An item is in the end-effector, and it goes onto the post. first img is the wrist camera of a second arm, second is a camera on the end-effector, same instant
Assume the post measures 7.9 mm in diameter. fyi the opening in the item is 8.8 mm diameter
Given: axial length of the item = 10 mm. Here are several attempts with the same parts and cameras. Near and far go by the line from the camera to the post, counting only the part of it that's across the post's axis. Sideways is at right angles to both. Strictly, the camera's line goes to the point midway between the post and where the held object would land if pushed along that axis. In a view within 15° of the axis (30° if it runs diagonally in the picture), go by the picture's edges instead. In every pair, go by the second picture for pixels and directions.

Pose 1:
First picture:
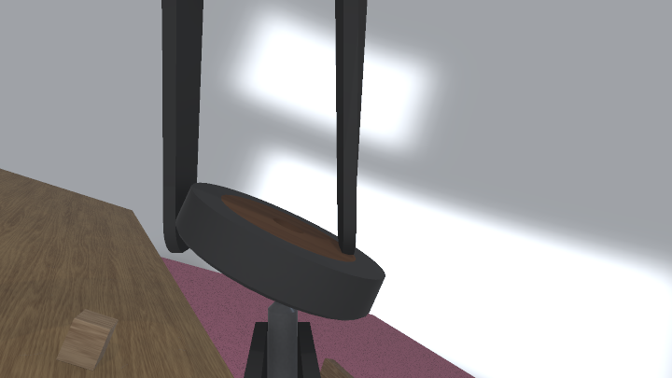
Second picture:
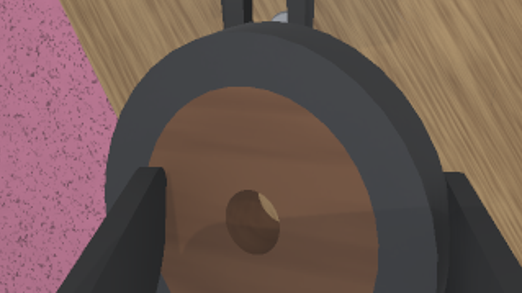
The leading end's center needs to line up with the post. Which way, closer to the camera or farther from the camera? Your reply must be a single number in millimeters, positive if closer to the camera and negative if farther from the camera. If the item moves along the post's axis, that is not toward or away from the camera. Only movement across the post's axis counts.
-2.8
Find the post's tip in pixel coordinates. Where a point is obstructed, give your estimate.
x=269, y=177
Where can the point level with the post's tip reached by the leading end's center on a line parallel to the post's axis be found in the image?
x=285, y=161

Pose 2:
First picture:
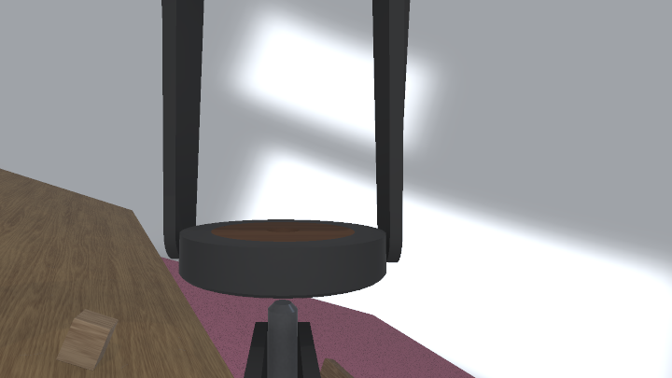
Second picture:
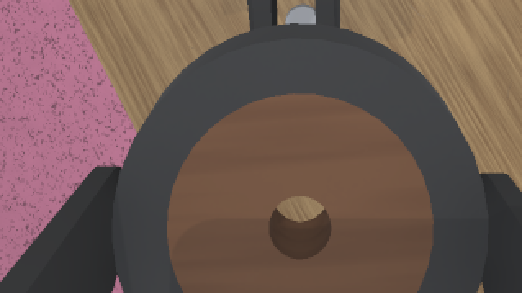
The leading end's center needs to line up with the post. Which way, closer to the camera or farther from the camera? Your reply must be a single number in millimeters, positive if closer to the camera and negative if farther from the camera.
0.0
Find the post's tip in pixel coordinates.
x=300, y=167
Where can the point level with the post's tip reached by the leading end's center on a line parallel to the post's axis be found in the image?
x=300, y=167

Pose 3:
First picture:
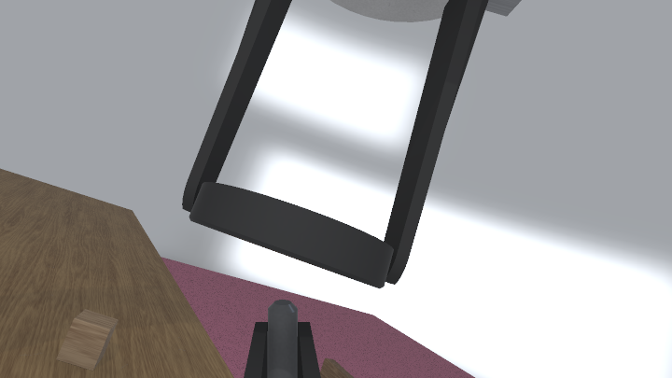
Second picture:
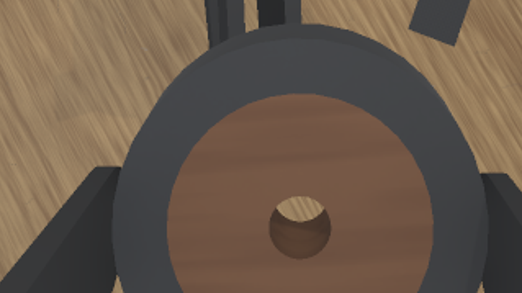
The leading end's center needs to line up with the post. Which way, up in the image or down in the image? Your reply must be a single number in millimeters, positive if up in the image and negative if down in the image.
0.2
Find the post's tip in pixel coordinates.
x=278, y=173
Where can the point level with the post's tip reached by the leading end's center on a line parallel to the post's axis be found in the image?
x=277, y=174

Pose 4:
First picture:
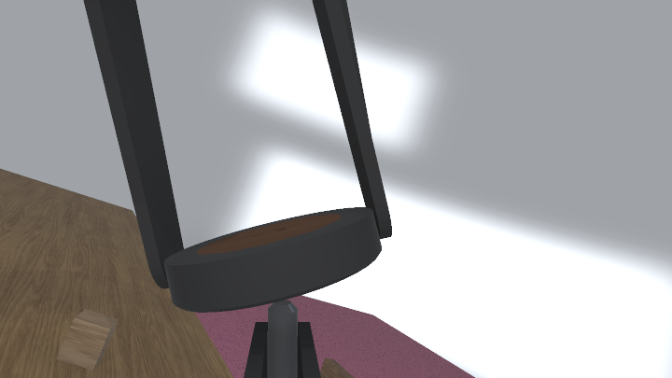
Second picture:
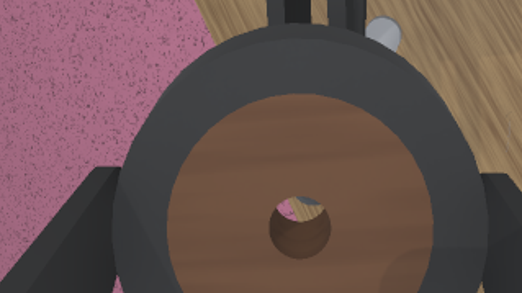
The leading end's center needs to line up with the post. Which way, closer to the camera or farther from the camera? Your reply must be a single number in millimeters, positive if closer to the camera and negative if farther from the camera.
-3.3
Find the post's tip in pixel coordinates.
x=308, y=187
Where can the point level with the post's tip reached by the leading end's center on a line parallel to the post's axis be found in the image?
x=313, y=167

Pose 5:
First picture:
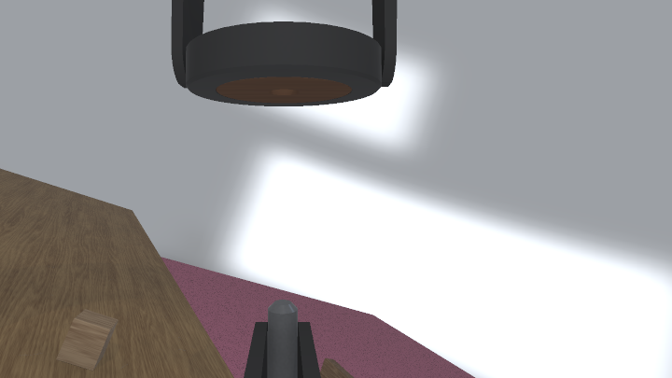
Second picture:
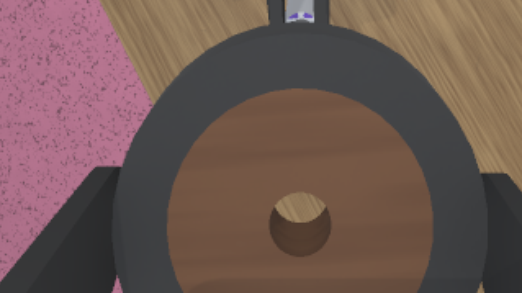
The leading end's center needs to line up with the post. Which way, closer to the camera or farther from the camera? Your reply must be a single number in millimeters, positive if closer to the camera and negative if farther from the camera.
2.4
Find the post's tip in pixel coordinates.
x=301, y=72
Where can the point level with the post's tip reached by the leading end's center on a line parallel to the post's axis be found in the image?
x=301, y=82
